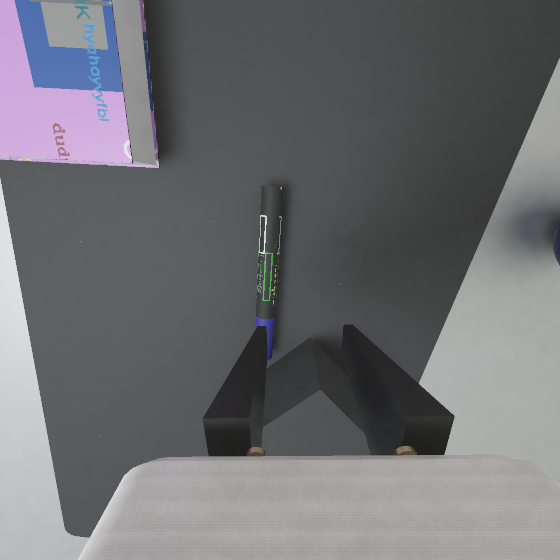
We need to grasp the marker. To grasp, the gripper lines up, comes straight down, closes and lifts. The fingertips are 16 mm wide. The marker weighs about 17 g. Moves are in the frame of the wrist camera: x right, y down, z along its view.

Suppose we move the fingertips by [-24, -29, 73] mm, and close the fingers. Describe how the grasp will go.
It's held firmly, and lifts cleanly.

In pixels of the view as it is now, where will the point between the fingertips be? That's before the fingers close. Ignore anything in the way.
[264, 280]

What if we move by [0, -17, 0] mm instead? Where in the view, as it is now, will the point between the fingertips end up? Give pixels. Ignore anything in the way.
[304, 304]

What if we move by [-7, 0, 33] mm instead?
[287, 326]

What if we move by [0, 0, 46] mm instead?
[298, 323]

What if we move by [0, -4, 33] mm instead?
[299, 320]
